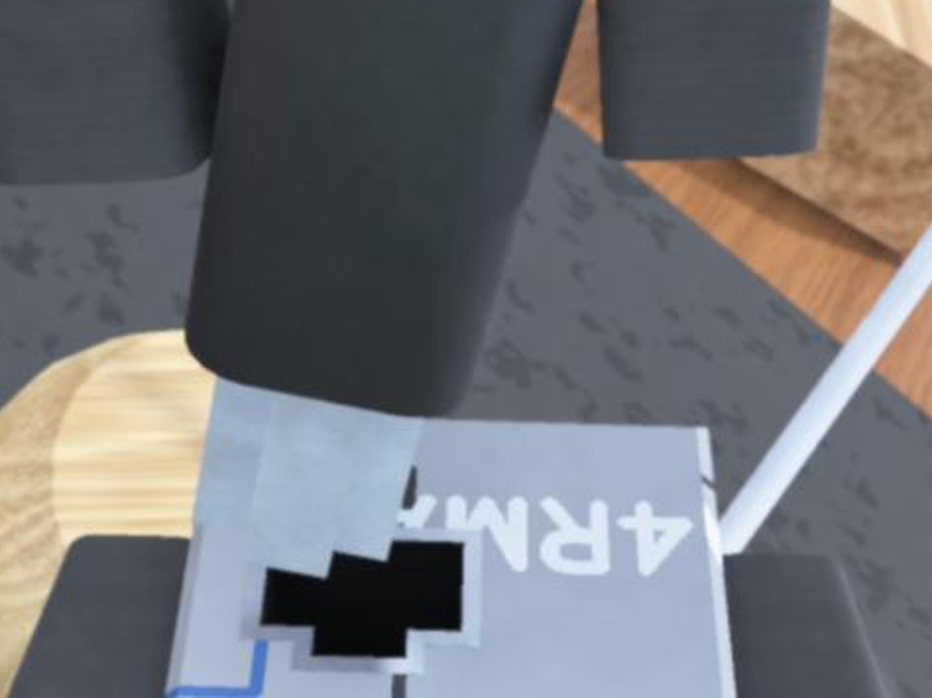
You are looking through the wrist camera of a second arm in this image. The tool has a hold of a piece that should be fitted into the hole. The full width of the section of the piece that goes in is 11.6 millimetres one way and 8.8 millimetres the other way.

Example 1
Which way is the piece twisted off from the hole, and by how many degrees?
Clockwise, 3°

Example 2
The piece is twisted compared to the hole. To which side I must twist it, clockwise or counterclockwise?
Counterclockwise

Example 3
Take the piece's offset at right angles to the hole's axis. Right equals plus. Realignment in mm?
4.0 mm

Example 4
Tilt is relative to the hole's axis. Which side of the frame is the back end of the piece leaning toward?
Right

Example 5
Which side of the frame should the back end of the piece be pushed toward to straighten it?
Left
